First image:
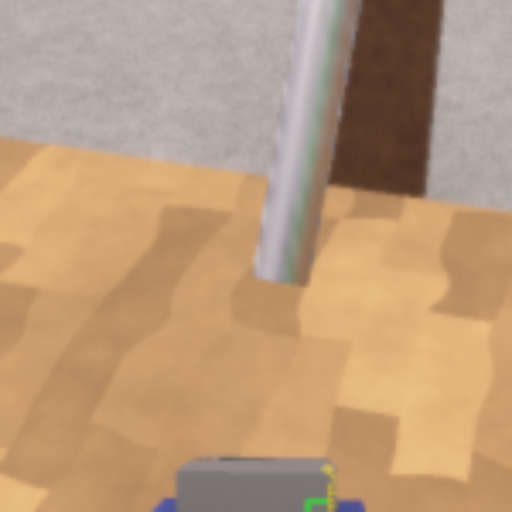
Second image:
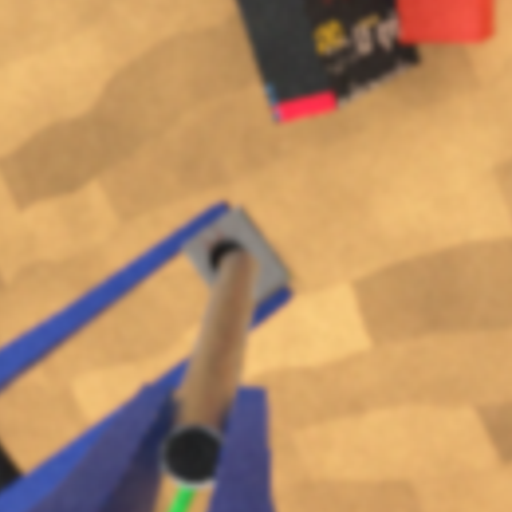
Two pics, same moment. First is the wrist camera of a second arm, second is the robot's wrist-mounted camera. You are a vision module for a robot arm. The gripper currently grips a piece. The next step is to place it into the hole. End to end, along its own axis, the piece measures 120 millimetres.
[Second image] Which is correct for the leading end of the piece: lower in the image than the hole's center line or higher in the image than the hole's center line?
Lower
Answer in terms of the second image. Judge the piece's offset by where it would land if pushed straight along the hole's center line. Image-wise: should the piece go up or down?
Up
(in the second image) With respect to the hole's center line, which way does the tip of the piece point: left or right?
Right
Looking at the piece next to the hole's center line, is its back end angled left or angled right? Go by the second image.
Left
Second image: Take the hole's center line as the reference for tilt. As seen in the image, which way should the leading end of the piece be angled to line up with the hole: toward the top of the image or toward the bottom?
bottom
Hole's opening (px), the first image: (245, 459)
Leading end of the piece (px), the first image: (280, 280)
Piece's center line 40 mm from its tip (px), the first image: (324, 31)
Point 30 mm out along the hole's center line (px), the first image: (247, 282)
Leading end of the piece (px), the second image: (239, 269)
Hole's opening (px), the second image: (227, 257)
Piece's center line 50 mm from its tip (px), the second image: (226, 323)
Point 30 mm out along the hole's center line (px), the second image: (226, 251)
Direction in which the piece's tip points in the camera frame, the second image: [0.01, -0.27, 0.96]
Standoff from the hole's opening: 30 mm
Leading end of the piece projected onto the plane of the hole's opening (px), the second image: (239, 274)
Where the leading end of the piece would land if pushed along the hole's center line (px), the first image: (278, 459)
